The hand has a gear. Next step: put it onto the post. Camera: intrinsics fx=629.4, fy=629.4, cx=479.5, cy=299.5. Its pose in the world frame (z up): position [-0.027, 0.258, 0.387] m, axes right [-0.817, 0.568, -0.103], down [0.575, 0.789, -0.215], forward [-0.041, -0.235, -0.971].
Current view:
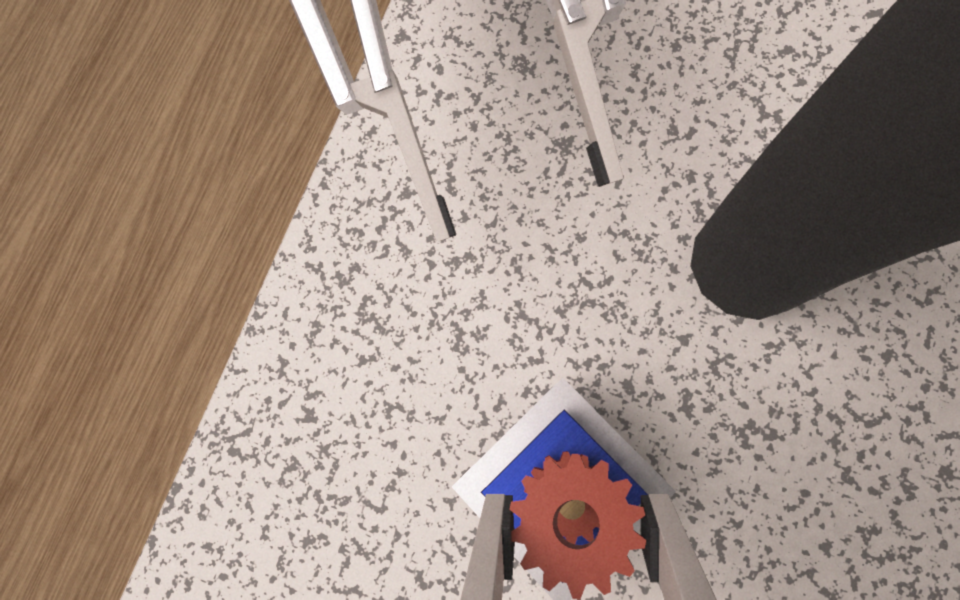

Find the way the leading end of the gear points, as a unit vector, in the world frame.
[-0.02, 0.12, -0.99]
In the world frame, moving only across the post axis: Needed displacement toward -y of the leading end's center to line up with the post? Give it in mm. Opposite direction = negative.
+0.4
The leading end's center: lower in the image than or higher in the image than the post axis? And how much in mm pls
0.3 mm lower
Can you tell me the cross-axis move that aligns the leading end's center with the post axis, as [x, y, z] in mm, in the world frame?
[0.1, -0.4, 0.0]
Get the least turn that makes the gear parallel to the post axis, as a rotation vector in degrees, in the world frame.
[-7, -1, 0]
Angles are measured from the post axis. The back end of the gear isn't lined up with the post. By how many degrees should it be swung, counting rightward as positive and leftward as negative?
+5°
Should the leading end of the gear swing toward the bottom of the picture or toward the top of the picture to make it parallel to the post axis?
Up
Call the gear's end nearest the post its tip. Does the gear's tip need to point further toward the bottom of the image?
No
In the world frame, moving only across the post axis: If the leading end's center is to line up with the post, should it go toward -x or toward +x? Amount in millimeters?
0.1 mm +x
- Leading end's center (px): (578, 522)
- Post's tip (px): (571, 505)
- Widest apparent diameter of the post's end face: 28 px
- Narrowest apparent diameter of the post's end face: 26 px
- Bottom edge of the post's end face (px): (572, 519)
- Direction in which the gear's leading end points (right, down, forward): [0.19, 0.30, 0.94]
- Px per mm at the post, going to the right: 3.0
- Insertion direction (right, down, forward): [0.10, 0.21, 0.97]
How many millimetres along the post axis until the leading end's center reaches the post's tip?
Can't tell exactly when looking along the axis: roughly 35 to 58 mm. A look from the side would help.
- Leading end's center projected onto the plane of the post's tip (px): (572, 506)
